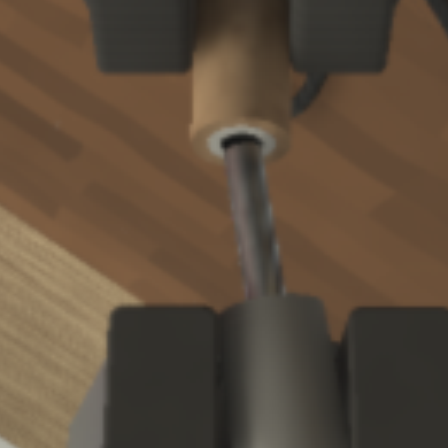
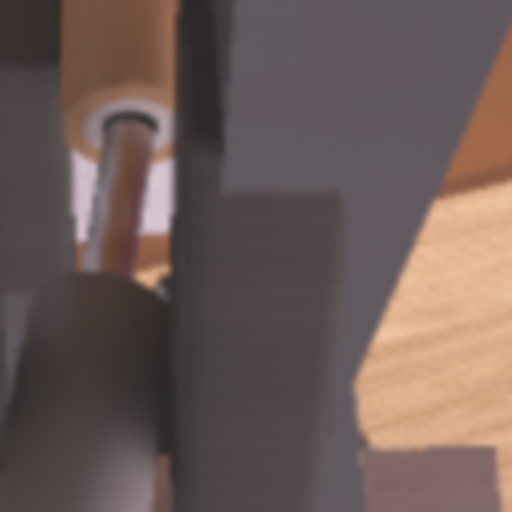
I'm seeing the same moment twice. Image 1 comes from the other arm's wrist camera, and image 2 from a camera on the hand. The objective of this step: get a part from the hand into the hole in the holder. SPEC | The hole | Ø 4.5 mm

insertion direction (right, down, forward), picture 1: [0.00, -0.82, 0.57]
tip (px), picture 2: (130, 131)
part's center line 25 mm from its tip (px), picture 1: (280, 385)
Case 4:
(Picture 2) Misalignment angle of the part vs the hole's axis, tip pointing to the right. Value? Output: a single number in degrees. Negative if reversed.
8
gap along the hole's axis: 0.4 mm
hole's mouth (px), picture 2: (129, 127)
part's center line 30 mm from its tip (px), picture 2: (79, 454)
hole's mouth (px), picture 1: (241, 143)
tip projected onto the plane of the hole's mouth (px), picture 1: (241, 143)
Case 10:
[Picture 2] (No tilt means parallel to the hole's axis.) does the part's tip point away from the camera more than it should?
yes
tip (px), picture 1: (241, 146)
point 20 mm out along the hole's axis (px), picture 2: (137, 347)
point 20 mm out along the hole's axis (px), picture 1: (241, 327)
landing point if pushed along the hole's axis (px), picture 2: (129, 127)
